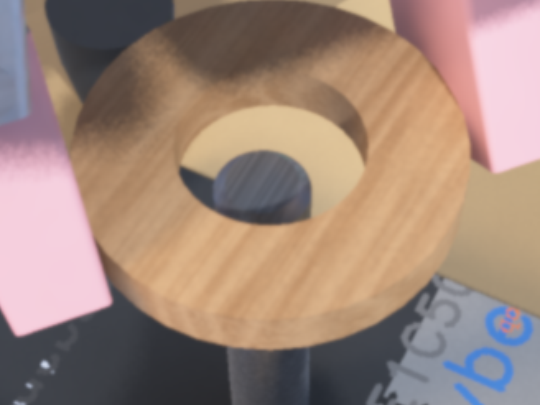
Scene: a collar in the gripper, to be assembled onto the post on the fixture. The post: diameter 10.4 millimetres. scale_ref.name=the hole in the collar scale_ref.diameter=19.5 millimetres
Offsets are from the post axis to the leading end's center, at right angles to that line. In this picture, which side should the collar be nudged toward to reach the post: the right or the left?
It should be nudged toward the left.
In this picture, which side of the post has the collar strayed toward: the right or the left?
It has strayed toward the right.
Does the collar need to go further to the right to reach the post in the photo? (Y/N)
N
